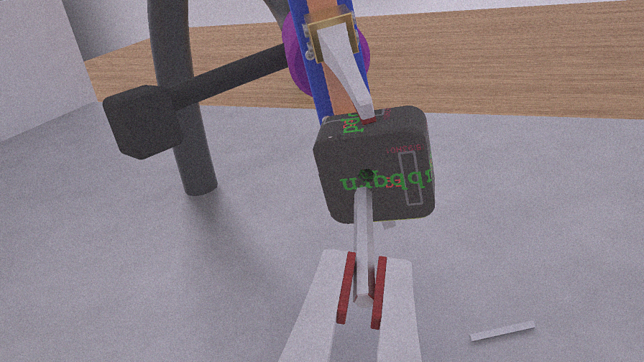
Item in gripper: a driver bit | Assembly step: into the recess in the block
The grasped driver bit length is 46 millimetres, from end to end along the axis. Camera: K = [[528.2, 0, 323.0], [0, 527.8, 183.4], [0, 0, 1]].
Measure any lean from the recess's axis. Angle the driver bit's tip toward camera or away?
toward
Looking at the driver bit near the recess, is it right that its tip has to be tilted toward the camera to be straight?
Yes
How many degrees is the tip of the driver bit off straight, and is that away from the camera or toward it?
2°, away from the camera
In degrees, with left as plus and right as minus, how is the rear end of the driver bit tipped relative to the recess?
-6°
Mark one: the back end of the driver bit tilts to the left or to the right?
right
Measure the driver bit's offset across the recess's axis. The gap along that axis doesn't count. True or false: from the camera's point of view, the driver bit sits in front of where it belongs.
True
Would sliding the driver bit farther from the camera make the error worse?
No
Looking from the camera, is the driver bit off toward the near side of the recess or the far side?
Near side
